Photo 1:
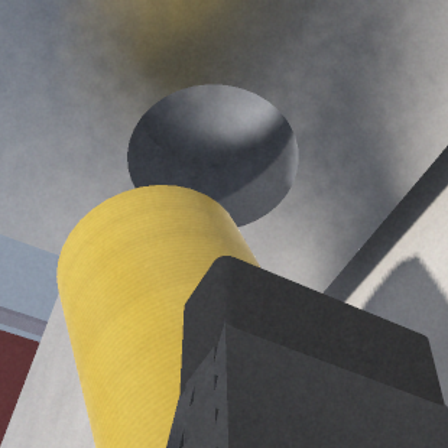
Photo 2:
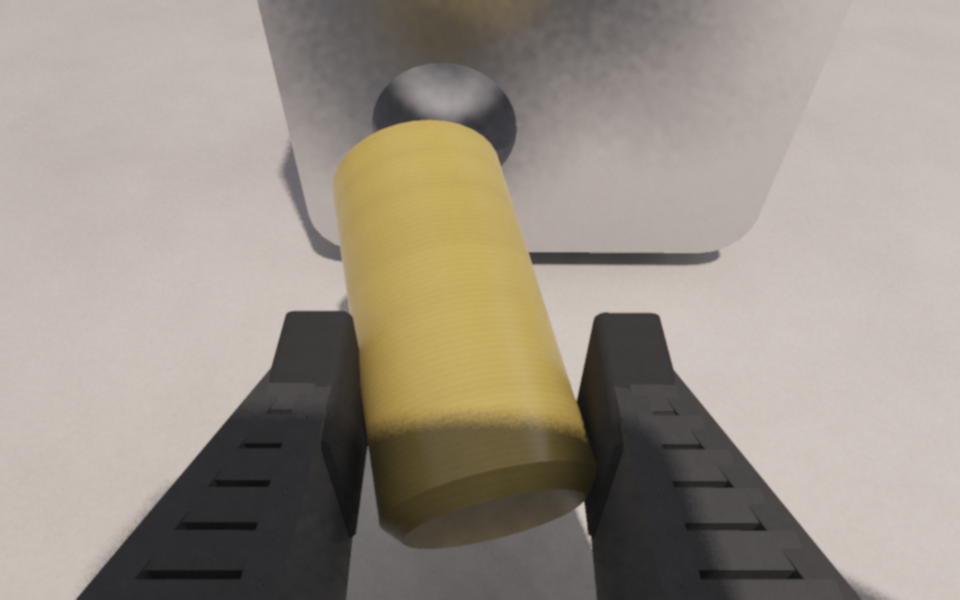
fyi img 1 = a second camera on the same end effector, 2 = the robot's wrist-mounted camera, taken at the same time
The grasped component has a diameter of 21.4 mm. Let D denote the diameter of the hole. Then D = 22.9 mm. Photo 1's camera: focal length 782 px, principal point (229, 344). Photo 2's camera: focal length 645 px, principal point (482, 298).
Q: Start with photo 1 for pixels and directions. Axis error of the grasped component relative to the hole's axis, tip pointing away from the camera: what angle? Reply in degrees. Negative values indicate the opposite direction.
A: 7
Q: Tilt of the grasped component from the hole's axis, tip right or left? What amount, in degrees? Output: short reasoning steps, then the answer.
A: Tip at (149, 261)
10 mm back along its center line: (169, 313)
If it were straight, that would be at (144, 323)
The difference has a component of 24.9 px right
At about 9.49 px/mm, that's 24.9 / 9.49 = 2.6 mm
Its tail end leans asin(2.6 / 10) = 15° that way, so its tip points left
Final answer: left, 15 deg
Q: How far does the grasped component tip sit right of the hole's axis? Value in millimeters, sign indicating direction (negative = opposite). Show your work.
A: Tip at (149, 261), hole at (213, 163)
Gap along the axis ≈ 20.6 mm
Pushed straight in, it lands at (155, 158)
Its miss has a component of 57.5 px left
Scale that way ≈ 7.53 px/mm
Offset = 57.5 / 7.53 = 7.6 mm
Final answer: -7.6
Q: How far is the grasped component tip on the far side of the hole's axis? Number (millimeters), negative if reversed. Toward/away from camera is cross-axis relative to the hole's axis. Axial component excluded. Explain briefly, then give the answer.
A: Photo 1: tip at (149, 261), hole at (213, 163)
Photo 2: tip at (415, 173), hole at (444, 130)
Let g be the gap along the axis, d the offset away from photo 1's camera, and s the offset to the right in photo 1
s ≈ -7.6 mm
In photo 1 it looks 10.8 mm out along the axis: 0.56 g + 0.83 d + 0.05 s = 10.8
In photo 2 it looks -3.4 mm across the axis (right is positive): -0.87 d + 0.49 s = -3.4
Solving: g = 20.5 mm, d = -0.4 mm
Final answer: -0.4
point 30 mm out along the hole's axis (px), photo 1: (216, 323)
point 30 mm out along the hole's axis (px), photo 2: (436, 264)
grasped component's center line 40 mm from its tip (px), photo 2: (485, 477)
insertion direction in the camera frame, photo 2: [-0.01, -0.74, 0.67]
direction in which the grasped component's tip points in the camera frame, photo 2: [-0.22, -0.84, 0.50]
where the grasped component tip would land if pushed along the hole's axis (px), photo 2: (424, 89)
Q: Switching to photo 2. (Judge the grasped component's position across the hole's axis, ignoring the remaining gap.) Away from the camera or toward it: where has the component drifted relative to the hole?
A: Toward it
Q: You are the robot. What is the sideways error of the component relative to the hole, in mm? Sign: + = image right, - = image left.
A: -3.6 mm
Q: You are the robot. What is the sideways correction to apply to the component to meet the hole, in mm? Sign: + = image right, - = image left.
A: +3.6 mm
